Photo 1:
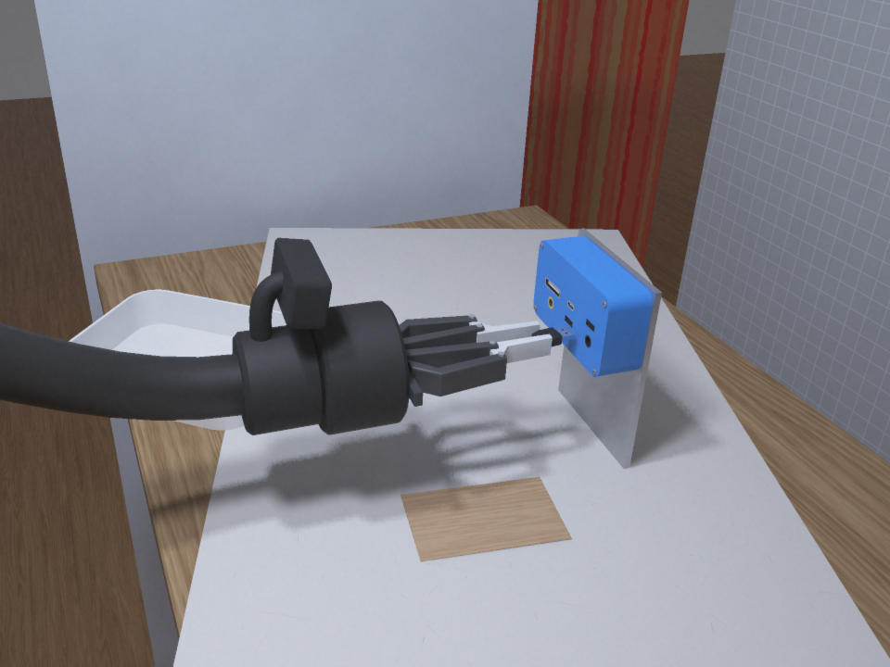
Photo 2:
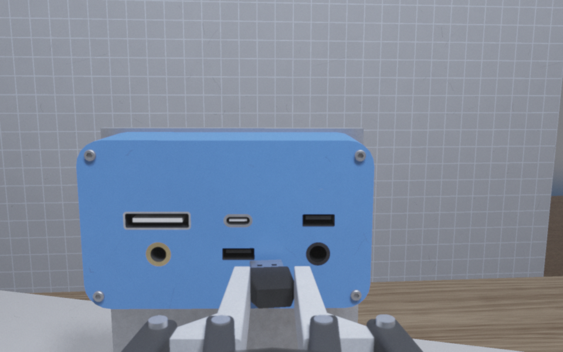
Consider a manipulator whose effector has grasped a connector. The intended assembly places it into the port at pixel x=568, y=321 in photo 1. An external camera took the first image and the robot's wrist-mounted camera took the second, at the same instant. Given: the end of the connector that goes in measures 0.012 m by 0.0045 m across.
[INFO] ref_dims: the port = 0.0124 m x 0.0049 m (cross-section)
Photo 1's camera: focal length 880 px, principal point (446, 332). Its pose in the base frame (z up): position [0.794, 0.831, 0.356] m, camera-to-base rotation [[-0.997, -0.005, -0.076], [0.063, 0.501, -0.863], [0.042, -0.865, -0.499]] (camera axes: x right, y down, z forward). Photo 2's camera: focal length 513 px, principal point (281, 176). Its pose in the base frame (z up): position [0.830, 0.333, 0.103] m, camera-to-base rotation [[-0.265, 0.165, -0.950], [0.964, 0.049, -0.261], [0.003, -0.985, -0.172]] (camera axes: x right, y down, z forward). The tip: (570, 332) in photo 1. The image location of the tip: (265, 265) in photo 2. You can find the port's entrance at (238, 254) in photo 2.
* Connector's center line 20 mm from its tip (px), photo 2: (271, 285)
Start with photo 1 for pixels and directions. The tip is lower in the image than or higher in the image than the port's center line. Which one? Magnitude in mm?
8.5 mm lower
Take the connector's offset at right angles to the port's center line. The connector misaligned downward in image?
Yes
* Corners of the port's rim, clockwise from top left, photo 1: (565, 314), (572, 322), (572, 328), (564, 320)
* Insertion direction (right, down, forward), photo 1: [0.94, -0.14, 0.32]
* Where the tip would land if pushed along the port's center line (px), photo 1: (574, 332)
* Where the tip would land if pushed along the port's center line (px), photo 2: (265, 262)
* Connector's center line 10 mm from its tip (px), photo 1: (559, 335)
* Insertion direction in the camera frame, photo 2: [-0.02, -0.17, 0.98]
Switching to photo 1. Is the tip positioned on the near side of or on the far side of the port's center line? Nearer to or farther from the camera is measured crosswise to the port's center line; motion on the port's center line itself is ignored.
Near side
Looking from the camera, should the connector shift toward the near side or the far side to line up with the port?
Far side
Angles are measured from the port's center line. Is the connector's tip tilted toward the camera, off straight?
No.
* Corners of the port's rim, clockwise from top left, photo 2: (222, 248), (254, 248), (254, 260), (222, 260)
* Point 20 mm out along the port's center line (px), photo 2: (234, 272)
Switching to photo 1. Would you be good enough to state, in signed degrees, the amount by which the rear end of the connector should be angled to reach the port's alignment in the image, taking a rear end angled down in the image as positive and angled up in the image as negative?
-3°
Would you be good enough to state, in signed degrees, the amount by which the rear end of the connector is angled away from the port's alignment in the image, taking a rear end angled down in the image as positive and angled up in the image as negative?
+3°
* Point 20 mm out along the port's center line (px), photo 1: (544, 324)
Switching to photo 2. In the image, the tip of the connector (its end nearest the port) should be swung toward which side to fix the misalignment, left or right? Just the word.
right
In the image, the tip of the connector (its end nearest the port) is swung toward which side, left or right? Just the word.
left
